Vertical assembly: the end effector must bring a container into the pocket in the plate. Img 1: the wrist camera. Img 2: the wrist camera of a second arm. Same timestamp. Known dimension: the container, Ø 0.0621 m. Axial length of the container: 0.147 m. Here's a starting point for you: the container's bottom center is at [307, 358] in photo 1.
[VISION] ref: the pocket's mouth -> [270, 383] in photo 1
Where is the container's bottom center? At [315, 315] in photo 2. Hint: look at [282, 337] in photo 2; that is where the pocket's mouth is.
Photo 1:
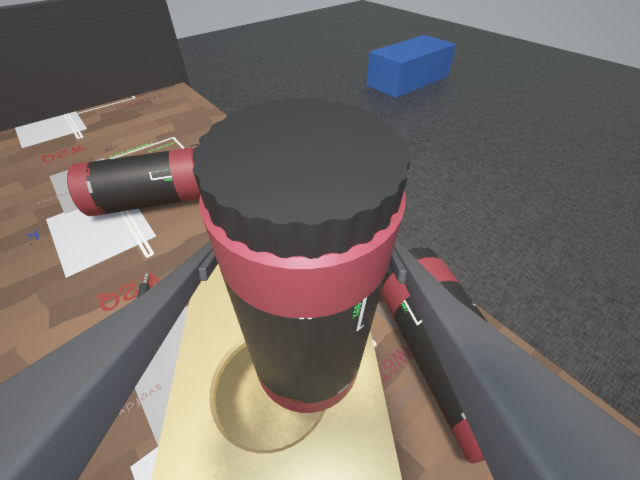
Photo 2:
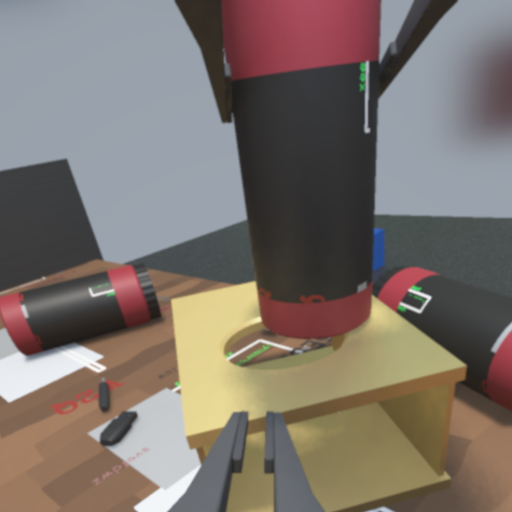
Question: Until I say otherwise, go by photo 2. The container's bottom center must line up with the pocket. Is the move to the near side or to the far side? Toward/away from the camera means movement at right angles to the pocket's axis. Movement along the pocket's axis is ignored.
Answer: Near side
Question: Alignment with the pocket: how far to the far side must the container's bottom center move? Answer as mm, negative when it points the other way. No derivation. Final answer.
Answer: -16.8
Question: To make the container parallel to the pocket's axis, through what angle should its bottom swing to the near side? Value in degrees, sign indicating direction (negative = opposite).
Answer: 1.8
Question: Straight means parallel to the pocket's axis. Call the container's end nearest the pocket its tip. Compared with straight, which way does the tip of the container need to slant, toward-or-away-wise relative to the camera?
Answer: Toward the camera
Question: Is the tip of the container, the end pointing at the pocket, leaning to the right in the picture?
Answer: No
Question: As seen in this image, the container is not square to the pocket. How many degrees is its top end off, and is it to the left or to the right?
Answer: 1.8 degrees, to the right
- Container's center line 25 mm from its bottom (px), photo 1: [307, 340]
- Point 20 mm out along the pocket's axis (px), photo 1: [266, 369]
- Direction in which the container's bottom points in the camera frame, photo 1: [-0.02, 0.66, 0.75]
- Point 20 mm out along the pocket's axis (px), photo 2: [278, 301]
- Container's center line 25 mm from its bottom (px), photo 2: [313, 271]
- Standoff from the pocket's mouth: 3.0 mm
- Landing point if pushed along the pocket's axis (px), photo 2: [315, 320]
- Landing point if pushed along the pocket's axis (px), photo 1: [308, 360]
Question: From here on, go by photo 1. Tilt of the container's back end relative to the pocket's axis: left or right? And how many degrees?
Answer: Right, 1.0°
